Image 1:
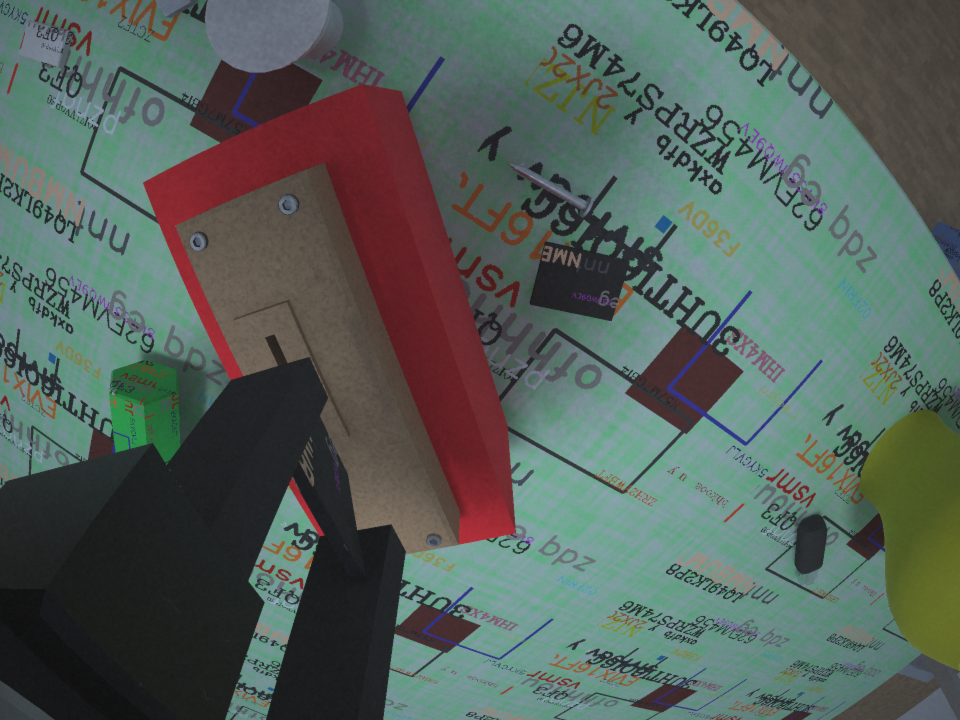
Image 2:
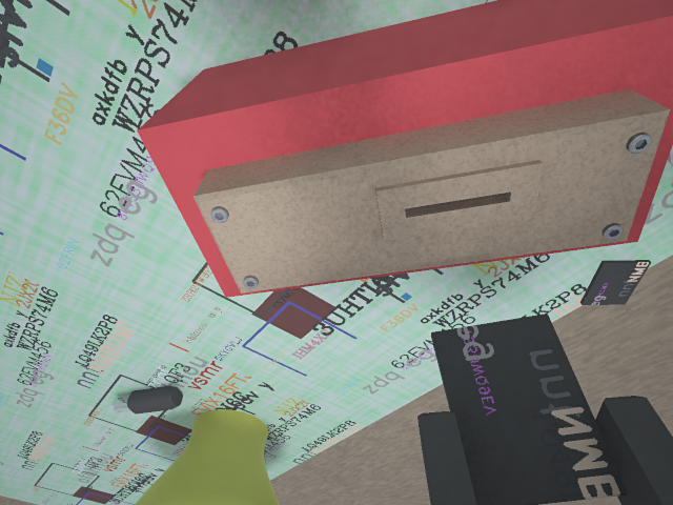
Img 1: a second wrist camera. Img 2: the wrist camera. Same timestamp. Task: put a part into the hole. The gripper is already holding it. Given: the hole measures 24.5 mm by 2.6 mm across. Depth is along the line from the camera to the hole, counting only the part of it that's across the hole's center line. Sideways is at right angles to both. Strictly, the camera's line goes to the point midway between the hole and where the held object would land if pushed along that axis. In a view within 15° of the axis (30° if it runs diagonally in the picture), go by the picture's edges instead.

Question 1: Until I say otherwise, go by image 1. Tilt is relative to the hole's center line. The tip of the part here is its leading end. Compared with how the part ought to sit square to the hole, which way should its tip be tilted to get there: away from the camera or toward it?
Toward it
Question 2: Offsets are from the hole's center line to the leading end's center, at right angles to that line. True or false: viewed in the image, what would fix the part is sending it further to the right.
False
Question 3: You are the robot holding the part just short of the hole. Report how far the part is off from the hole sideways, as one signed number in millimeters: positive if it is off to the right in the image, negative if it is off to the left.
+9 mm
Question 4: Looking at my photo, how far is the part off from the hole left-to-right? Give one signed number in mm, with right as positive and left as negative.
+9 mm
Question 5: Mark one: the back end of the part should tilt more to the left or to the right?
left
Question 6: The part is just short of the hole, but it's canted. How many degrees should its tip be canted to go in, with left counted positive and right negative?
-9°
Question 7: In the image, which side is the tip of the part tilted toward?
Left
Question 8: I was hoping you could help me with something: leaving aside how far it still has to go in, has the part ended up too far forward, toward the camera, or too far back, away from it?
forward
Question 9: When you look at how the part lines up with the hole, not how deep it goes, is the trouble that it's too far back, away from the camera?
No
